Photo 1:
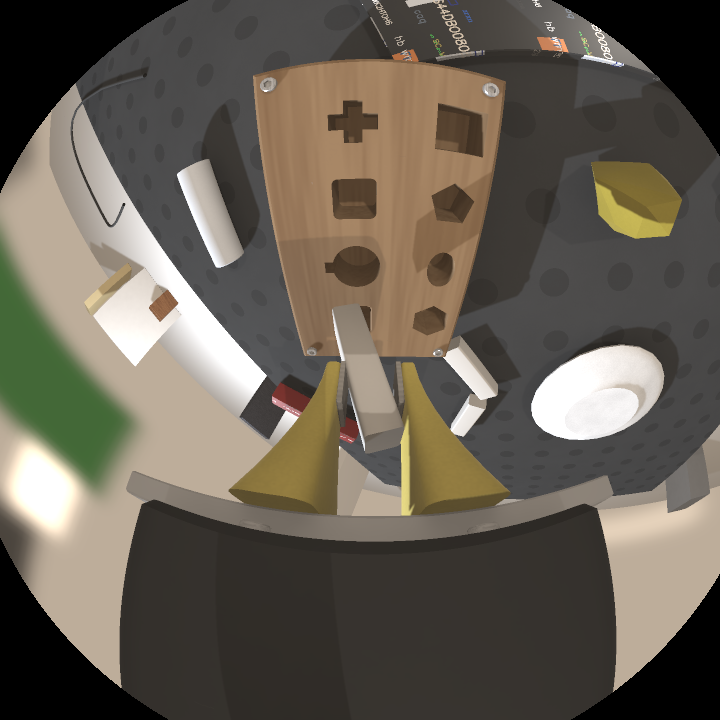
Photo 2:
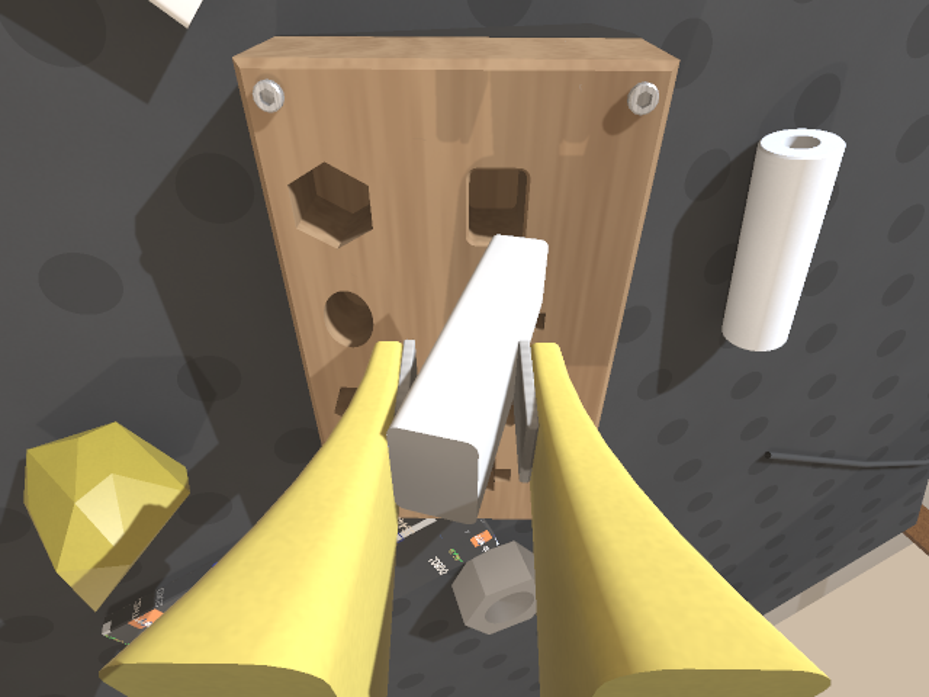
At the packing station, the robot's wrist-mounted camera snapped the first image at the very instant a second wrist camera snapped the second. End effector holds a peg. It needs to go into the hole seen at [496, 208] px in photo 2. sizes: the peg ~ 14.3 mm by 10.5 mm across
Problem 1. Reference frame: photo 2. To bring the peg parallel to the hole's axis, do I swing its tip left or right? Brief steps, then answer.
Tip at (517, 272)
50 mm back along its center line: (434, 474)
If it were straight, that would be at (548, 490)
The difference has a component of 110.8 px left
At about 8.72 px/mm, that's 110.8 / 8.72 = 12.7 mm
Its back end leans asin(12.7 / 50) = 15° that way, so its tip points right
Final answer: Left

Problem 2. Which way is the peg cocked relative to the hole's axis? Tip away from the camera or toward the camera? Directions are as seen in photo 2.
Away

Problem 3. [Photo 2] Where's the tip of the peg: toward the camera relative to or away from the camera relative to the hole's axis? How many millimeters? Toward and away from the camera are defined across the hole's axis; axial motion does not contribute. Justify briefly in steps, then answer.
Photo 2: tip at (517, 272), hole at (496, 208)
Photo 1: tip at (346, 319), hole at (358, 320)
Let g be the gap along the axis, d the offset away from photo 2's camera, and s the offset to the right in photo 2
s ≈ 2.3 mm
In photo 2 it looks 11.9 mm out along the axis: 0.39 g + 0.92 d - 0.03 s = 11.9
In photo 1 it looks 0.0 mm out along the axis: 0.65 g - 0.73 d + 0.18 s = 0.0
Solving: g = 9.5 mm, d = 9.0 mm
Final answer: 9.0 mm away
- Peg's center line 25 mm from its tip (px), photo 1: (361, 369)
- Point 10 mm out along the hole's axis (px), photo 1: (357, 336)
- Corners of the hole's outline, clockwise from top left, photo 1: (344, 307), (370, 307), (370, 332), (347, 332)
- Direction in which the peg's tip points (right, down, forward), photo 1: [-0.25, -0.76, 0.60]
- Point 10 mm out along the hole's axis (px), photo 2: (499, 231)
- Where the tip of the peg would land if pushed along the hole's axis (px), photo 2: (514, 249)
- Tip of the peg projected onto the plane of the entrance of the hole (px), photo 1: (348, 304)
